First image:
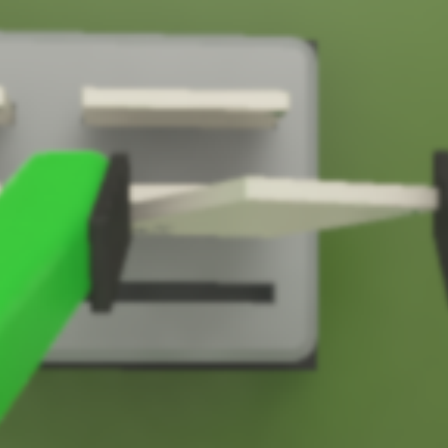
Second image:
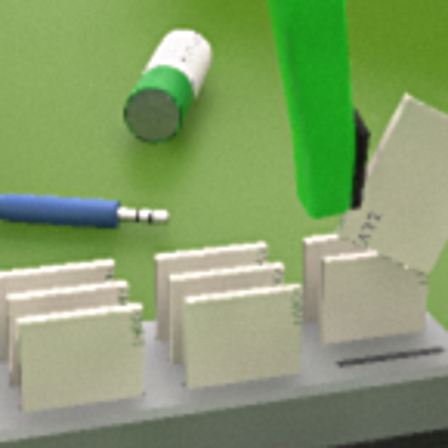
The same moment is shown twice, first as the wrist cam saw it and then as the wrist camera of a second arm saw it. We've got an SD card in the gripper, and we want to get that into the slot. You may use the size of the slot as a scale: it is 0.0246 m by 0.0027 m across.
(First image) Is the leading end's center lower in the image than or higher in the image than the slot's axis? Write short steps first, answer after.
Leading end at x=182, y=225, slot at x=177, y=292
Gap along the axis ≈ 20.3 mm
Pushed straight in, it lands at x=175, y=232
Its miss has a component of 60.2 px up in the image
Scale that way ≈ 8.02 px/mm
Offset = 60.2 / 8.02 = 7.5 mm
So: Higher
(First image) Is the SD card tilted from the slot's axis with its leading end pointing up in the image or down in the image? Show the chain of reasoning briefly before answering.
Leading end at x=182, y=225
30 mm back along its center line: x=338, y=195
If it were straight, that would be at x=195, y=212
The difference has a component of 19.1 px up in the image
At about 10.24 px/mm, that's 19.1 / 10.24 = 1.9 mm
Its rear end leans asin(1.9 / 30) = 4° that way, so its leading end points down in the image
So: Down
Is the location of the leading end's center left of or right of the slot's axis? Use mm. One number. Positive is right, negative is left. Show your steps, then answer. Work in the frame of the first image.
Leading end at x=182, y=225, slot at x=177, y=292
Gap along the axis ≈ 20.3 mm
Pushed straight in, it lands at x=175, y=232
Its miss has a component of 2.0 px left
Scale that way ≈ 8.01 px/mm
Offset = 2.0 / 8.01 = 0.2 mm
So: -0.2
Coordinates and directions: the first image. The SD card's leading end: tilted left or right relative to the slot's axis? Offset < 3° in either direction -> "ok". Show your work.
Leading end at x=182, y=225
30 mm back along its center line: x=338, y=195
If it were straight, that would be at x=195, y=212
The difference has a component of 146.2 px right
At about 10.24 px/mm, that's 146.2 / 10.24 = 14.3 mm
Its rear end leans asin(14.3 / 30) = 28° that way, so its leading end points left
So: Left
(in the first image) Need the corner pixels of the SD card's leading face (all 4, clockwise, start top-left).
x=88, y=212, x=270, y=219, x=270, y=237, x=88, y=231
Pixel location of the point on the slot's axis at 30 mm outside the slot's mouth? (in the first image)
x=188, y=291
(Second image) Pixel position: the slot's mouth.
x=391, y=356
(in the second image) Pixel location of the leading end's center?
x=381, y=255
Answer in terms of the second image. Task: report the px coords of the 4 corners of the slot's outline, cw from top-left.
x=335, y=361, x=442, y=346, x=447, y=351, x=339, y=367
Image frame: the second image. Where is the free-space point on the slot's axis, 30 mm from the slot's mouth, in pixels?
x=399, y=225
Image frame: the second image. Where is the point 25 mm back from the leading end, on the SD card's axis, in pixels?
x=436, y=148
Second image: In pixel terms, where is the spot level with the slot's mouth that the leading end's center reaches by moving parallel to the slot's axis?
x=377, y=341
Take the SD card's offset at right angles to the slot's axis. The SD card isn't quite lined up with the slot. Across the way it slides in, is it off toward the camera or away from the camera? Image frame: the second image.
away
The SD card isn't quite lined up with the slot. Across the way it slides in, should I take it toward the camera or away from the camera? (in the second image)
toward
